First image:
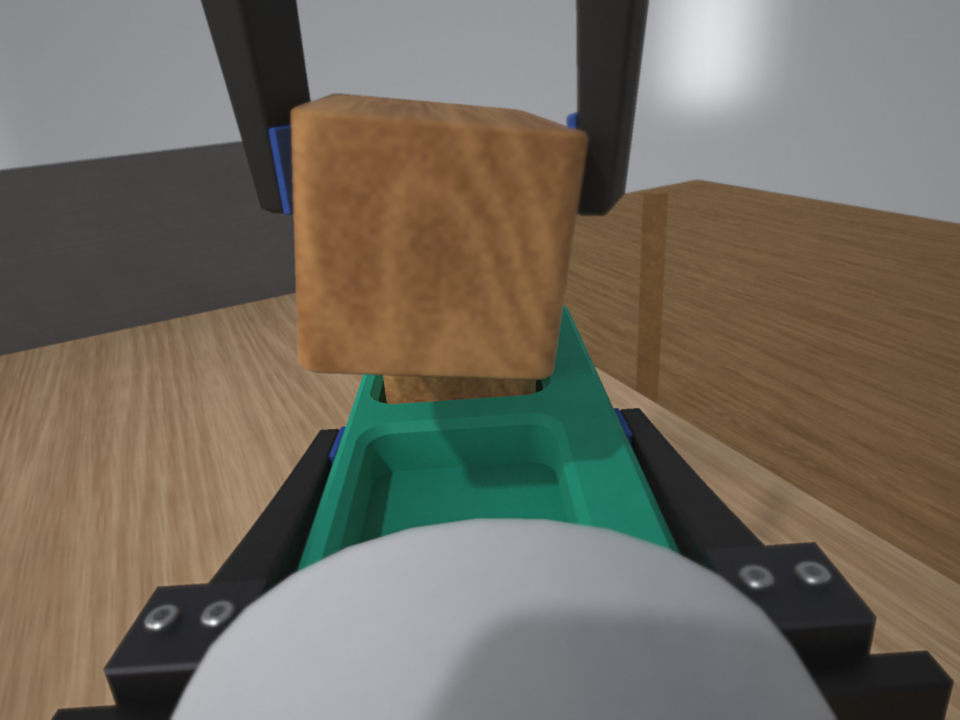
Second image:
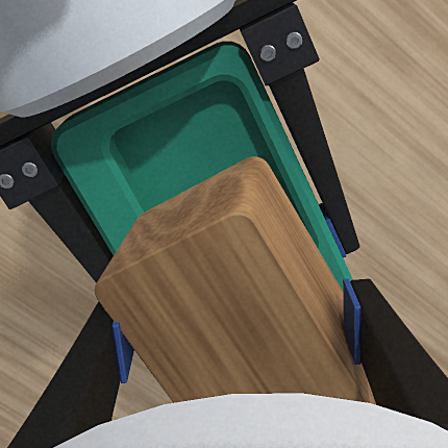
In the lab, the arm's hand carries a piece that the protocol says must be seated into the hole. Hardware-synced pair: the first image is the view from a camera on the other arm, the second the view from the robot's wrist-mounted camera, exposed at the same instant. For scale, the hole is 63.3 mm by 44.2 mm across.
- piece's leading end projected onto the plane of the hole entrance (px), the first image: (439, 462)

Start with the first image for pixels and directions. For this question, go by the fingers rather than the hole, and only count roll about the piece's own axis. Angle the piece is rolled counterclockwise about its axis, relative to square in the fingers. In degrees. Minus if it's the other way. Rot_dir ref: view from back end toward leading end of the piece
27
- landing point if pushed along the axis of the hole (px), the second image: (245, 231)
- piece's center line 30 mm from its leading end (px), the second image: (238, 338)
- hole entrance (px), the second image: (213, 198)
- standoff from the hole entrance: 34 mm
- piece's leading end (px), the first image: (423, 311)

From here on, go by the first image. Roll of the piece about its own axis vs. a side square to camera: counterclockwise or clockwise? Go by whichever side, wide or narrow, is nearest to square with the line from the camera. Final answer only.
counterclockwise

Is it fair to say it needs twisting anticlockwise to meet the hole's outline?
No

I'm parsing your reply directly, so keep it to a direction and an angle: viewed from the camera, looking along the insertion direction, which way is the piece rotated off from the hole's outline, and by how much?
counterclockwise 5°
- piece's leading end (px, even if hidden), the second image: (250, 276)

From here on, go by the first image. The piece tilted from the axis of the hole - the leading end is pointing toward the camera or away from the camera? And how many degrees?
away, 1°
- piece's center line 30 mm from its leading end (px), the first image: (433, 150)
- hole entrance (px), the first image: (459, 501)

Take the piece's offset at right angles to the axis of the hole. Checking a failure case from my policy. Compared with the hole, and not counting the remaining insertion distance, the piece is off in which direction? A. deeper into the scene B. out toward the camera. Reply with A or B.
A

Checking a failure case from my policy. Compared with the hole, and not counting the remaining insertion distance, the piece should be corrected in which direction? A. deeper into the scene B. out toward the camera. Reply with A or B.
B
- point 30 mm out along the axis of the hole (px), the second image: (212, 232)
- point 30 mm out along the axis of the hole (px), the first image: (446, 360)

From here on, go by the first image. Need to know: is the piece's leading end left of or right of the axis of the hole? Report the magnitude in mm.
left, 3 mm

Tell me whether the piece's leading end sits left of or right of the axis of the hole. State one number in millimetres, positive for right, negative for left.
-3

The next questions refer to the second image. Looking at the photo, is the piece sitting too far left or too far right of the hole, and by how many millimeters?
Too far right, 10 mm
